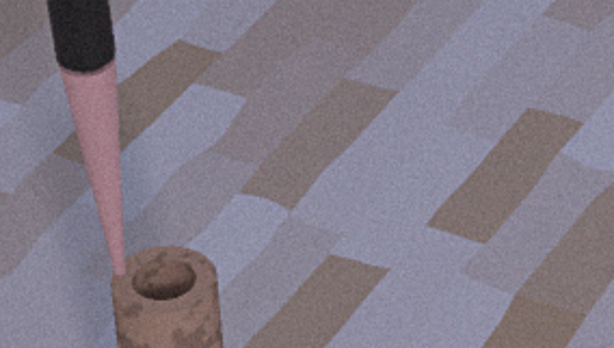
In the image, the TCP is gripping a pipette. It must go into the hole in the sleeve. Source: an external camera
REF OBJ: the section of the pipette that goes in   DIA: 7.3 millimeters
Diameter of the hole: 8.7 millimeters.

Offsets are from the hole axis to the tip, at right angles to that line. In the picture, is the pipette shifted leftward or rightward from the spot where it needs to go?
It's shifted leftward.

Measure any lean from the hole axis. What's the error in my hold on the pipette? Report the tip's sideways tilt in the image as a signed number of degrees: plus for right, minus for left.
2°

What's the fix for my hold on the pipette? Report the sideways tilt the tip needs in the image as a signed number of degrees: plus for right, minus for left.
-2°

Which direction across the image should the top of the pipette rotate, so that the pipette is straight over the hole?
Right

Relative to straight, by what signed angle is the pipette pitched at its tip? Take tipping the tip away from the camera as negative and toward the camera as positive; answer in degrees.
-2°

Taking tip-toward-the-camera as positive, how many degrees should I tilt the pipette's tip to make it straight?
2 degrees
